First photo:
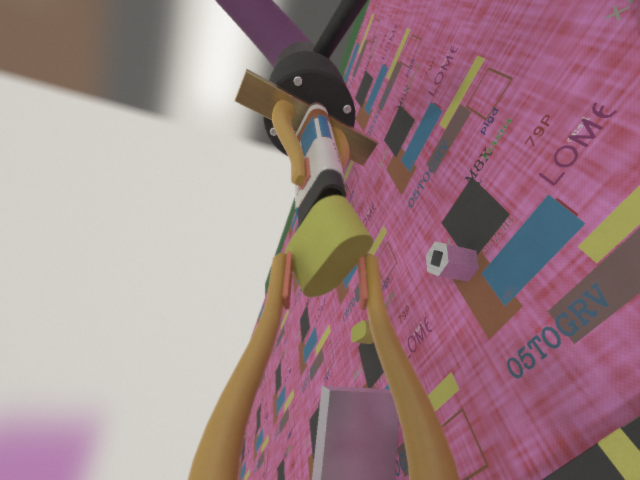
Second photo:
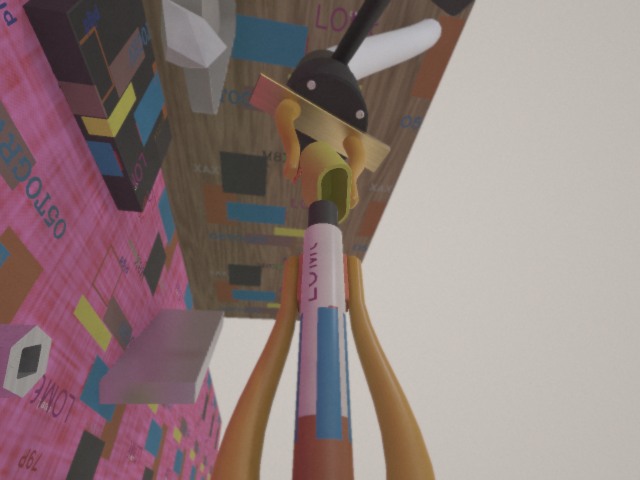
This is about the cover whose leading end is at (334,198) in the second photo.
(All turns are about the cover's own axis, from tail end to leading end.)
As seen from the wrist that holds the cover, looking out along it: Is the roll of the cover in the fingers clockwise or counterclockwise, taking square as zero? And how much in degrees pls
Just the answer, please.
33° clockwise

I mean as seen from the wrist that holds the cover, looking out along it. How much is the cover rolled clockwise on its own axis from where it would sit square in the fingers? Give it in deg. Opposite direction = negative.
33
